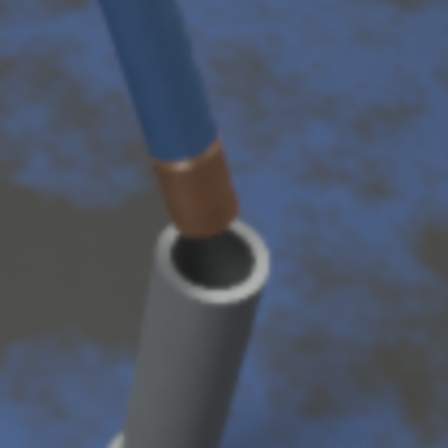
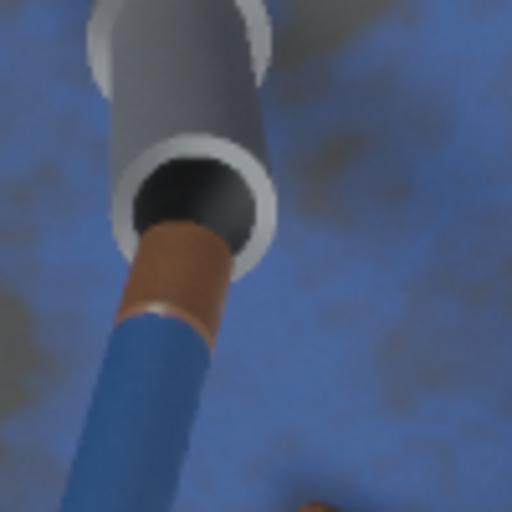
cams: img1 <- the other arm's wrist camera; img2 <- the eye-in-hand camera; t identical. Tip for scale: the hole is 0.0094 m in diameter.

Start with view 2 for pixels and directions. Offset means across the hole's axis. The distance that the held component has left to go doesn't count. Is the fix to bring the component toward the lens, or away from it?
Toward the lens, 1 mm.
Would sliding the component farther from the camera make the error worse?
Yes
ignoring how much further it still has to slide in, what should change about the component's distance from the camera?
make it closer
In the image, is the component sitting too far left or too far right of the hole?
Left
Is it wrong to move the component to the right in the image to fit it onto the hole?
No
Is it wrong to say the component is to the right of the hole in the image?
Yes
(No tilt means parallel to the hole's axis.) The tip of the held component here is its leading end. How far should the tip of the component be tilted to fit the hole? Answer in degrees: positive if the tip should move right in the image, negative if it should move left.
-13°
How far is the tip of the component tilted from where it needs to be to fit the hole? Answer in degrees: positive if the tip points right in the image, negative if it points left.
+13°
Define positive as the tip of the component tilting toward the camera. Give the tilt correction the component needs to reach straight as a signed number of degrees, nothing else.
-21
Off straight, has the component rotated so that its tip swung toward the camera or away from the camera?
Toward the camera
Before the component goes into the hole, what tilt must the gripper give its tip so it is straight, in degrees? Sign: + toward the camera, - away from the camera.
-21°
